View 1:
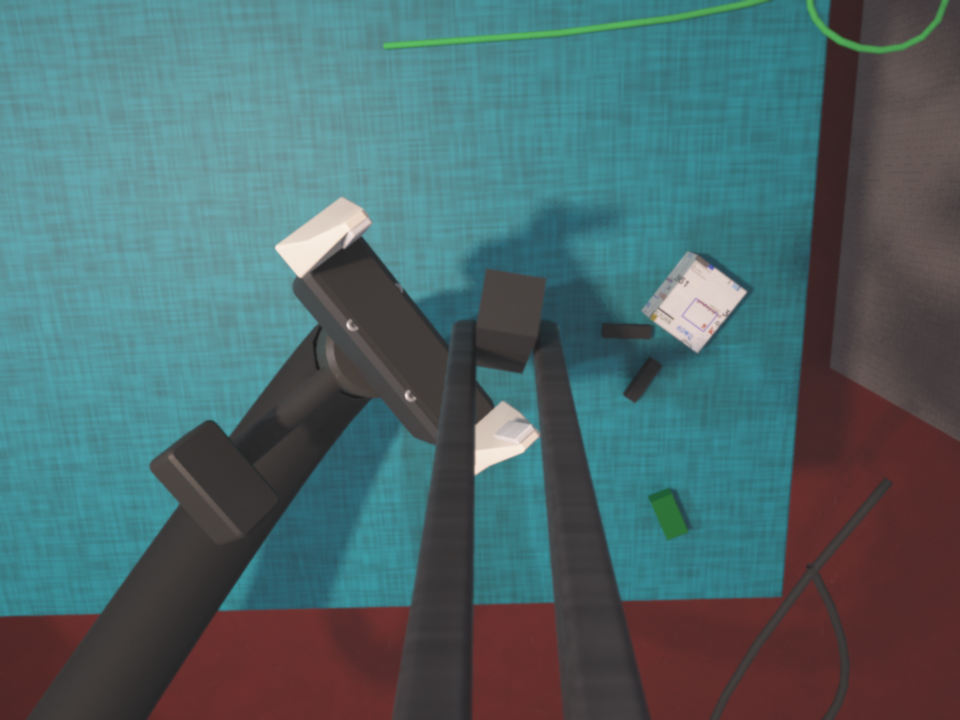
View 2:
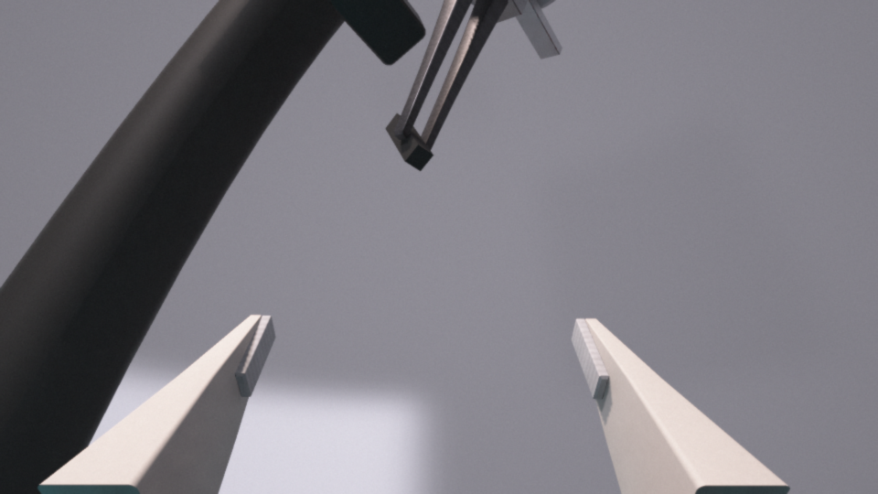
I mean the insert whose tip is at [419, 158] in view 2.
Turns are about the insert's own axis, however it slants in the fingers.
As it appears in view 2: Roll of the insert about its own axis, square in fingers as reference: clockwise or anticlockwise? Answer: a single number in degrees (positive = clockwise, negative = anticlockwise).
-9
